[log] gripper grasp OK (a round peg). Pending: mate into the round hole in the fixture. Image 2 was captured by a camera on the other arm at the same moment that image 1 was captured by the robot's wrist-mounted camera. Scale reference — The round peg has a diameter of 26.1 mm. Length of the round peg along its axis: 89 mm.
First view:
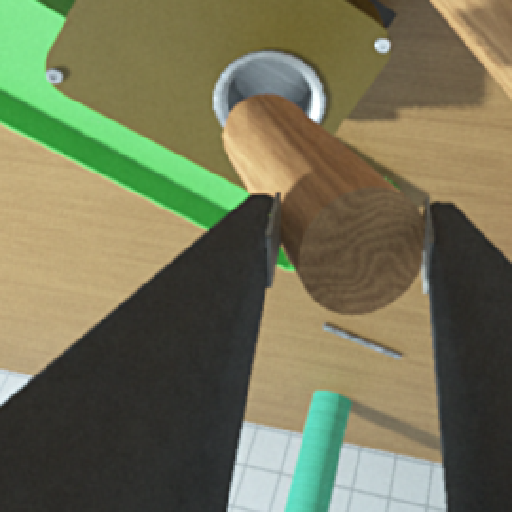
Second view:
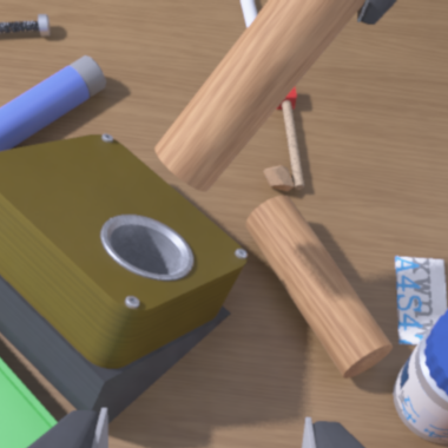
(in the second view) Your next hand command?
Swing the round peg's tail end 14 degrees left and 11 degrees to the near side, pivoting on its tip. Move the round peg 4.8 mm to the near side. Then guide it straight in.
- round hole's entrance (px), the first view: (270, 103)
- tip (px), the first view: (265, 134)
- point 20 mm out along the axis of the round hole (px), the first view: (268, 126)
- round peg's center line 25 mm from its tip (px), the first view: (284, 157)
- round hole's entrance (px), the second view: (148, 245)
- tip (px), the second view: (182, 168)
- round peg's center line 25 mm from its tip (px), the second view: (222, 118)
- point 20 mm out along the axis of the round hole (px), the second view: (165, 207)
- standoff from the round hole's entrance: 36.1 mm
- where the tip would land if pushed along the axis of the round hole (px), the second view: (150, 239)
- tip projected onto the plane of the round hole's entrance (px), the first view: (270, 91)
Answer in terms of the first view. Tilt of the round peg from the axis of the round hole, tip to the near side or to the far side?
far side
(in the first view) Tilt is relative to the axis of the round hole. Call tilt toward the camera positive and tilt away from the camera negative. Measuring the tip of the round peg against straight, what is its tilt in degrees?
-12°
